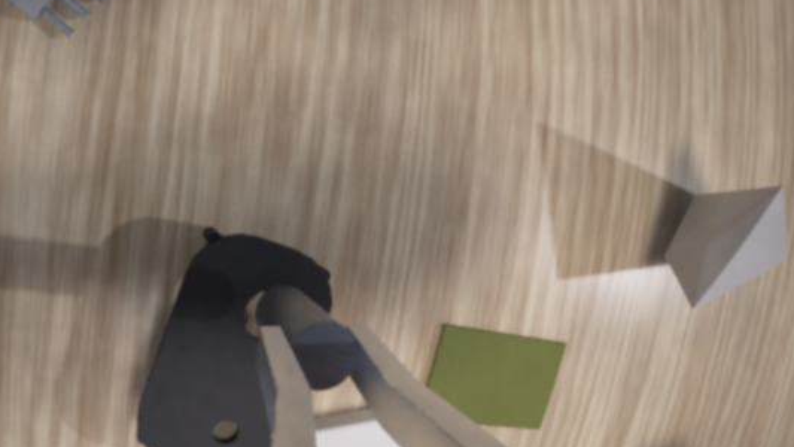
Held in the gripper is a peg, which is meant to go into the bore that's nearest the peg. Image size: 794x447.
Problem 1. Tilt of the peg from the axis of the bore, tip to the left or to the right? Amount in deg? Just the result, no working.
0°

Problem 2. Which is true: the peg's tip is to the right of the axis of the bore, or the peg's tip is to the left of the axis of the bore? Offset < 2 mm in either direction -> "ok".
ok

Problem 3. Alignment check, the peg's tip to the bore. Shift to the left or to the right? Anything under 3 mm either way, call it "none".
none

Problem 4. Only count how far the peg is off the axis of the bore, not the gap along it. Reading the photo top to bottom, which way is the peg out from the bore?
Toward the top
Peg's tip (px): [282, 312]
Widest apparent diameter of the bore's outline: 55 px
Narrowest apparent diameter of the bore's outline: 51 px
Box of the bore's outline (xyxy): [243, 290, 297, 343]
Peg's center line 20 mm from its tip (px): [297, 329]
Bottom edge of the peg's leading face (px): [281, 339]
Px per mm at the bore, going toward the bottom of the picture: 3.1
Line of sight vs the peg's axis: 18°
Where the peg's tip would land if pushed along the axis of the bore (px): [272, 301]
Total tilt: 1°
